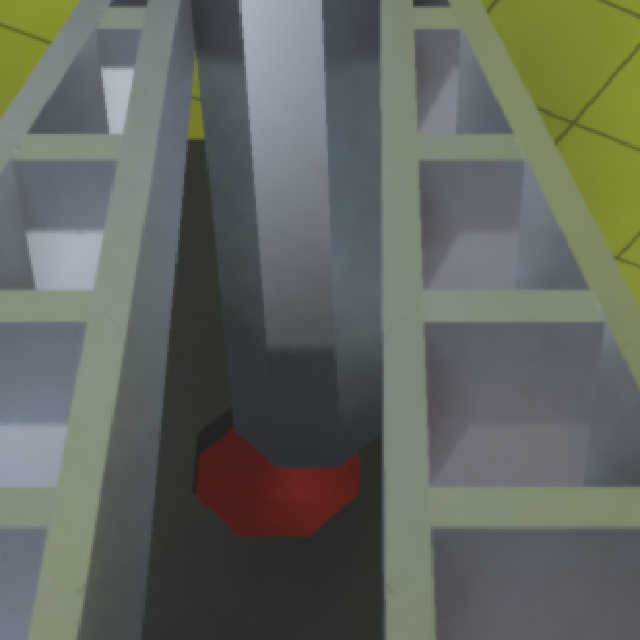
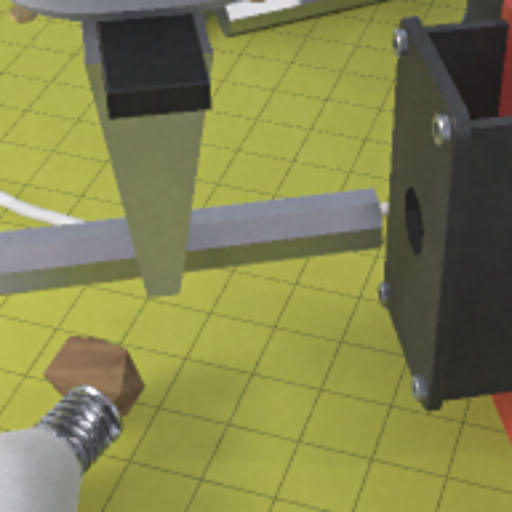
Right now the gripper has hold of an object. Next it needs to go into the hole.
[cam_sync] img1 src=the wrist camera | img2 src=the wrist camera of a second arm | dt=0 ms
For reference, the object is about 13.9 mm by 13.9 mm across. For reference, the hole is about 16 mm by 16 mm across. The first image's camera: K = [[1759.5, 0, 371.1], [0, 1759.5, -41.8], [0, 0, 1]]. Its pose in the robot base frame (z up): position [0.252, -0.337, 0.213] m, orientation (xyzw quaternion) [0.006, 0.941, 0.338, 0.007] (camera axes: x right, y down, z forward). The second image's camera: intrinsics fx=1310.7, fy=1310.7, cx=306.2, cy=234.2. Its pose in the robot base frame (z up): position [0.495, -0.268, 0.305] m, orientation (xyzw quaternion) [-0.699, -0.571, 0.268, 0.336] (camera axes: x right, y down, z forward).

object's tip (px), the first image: (310, 403)
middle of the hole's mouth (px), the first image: (277, 462)
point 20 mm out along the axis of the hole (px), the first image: (268, 330)
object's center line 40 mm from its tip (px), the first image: (293, 96)
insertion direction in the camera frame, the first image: [0.01, 0.77, 0.64]
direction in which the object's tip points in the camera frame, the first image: [0.01, 0.77, 0.64]
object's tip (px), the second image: (375, 218)
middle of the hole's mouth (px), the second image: (413, 221)
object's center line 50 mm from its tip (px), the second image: (165, 244)
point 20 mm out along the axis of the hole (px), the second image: (330, 231)
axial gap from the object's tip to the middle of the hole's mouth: 8 mm
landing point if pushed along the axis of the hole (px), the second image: (410, 214)
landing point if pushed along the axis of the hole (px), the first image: (312, 456)

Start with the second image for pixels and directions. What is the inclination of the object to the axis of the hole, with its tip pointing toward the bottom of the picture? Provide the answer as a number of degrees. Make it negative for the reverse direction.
0

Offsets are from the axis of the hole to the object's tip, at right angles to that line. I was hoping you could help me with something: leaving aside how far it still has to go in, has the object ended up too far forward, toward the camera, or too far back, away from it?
back

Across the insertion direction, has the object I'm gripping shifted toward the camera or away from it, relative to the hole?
It has shifted away from the camera.

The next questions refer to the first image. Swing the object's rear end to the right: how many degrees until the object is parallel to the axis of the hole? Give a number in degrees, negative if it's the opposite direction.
0
